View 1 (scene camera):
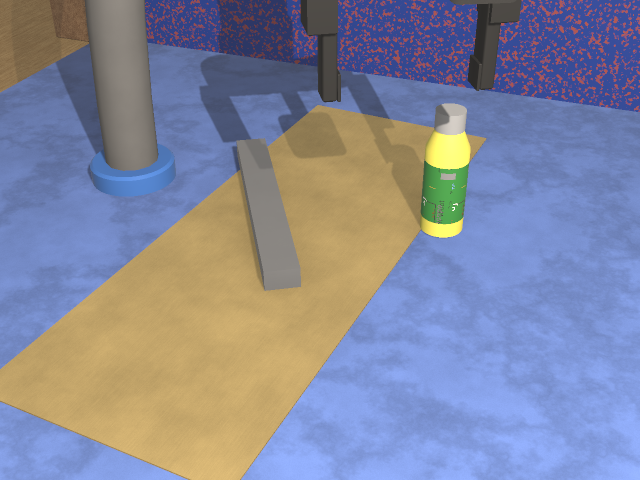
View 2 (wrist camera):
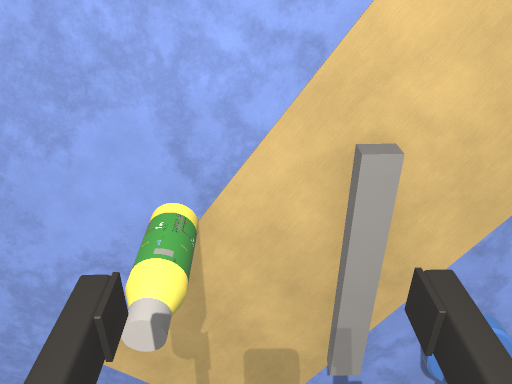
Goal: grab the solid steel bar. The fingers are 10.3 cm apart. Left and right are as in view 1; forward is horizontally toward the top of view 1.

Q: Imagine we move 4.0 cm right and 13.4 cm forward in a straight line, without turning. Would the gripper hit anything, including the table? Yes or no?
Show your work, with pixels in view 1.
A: Path of the gripper's tip: (405, 91) to (437, 31)
Height above the table: 18.6 cm to 18.6 cm
Nothing is in the way.
Answer: No
